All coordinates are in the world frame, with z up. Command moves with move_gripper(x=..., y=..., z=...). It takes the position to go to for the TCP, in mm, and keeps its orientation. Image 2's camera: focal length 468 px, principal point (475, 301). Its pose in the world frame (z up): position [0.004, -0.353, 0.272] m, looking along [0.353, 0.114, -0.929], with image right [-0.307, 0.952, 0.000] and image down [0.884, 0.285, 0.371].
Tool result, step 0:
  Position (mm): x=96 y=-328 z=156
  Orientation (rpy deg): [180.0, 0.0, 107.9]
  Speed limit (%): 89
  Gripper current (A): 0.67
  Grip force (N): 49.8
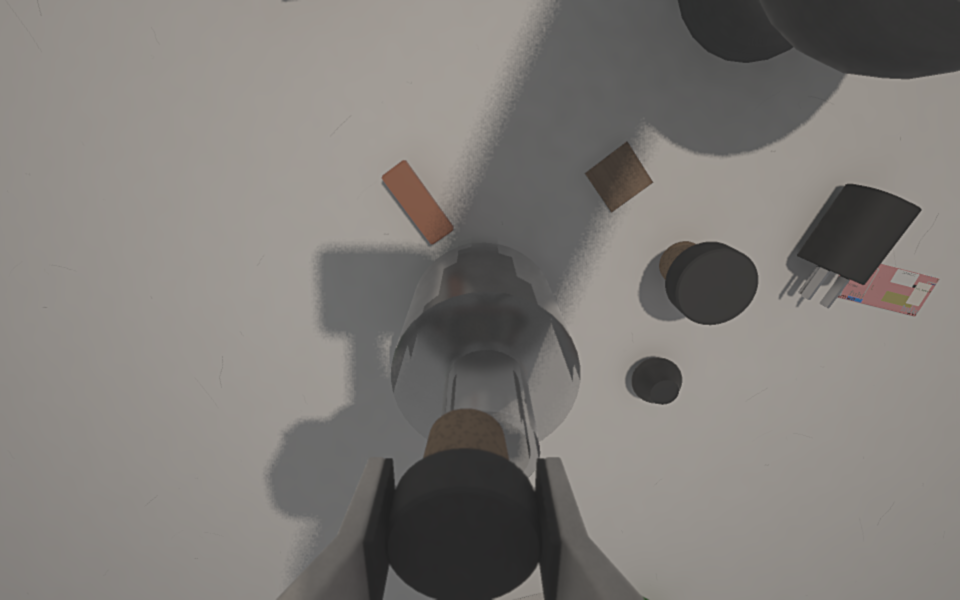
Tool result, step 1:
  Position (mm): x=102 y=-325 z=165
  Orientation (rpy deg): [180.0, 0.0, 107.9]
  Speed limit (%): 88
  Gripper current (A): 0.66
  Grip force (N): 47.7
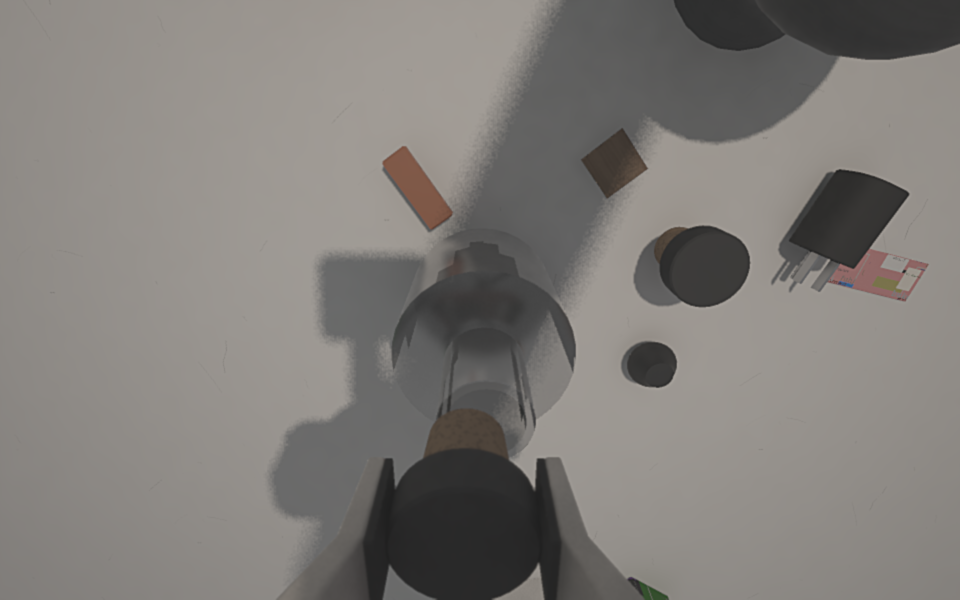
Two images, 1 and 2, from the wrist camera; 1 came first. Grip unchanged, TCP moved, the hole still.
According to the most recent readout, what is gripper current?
0.66 A

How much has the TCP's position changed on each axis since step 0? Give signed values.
x=6 y=3 z=9

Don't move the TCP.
move_gripper(x=102, y=-325, z=165)
